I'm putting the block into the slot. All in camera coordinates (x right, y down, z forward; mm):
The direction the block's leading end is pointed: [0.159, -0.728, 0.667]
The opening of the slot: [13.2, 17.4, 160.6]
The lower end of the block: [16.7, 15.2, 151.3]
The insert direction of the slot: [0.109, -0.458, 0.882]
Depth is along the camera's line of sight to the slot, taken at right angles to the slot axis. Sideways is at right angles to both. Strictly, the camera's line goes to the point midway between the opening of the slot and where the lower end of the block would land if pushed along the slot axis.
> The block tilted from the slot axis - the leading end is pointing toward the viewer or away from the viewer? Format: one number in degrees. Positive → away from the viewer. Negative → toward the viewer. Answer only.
-19.8
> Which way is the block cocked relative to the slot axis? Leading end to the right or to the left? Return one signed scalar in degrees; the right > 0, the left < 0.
3.4
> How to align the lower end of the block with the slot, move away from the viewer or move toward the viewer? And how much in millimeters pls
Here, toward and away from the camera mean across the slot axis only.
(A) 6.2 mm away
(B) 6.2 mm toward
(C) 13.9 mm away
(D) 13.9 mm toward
A
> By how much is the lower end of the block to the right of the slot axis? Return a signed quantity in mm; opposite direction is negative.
4.3
